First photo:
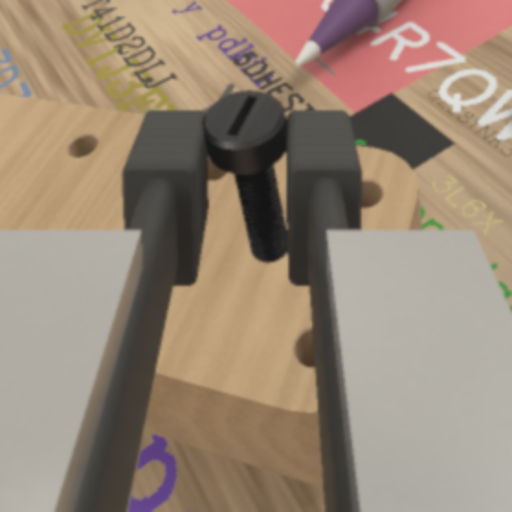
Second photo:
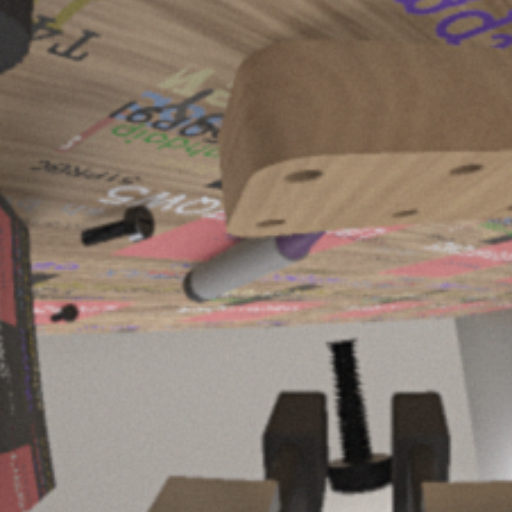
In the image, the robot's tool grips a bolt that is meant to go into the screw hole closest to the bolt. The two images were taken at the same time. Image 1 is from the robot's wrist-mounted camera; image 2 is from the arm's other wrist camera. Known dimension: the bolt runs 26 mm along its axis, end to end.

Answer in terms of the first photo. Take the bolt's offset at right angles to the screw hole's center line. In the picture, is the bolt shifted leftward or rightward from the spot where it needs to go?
It's shifted leftward.
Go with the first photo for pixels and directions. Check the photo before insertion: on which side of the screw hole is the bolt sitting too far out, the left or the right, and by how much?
The left, 3.5 mm
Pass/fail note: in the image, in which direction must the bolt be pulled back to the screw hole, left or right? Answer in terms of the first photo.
Right
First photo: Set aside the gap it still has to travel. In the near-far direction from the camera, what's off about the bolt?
It's too near the camera.
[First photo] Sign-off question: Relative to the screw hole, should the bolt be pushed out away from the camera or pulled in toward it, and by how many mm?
Out away from the camera, 3.4 mm
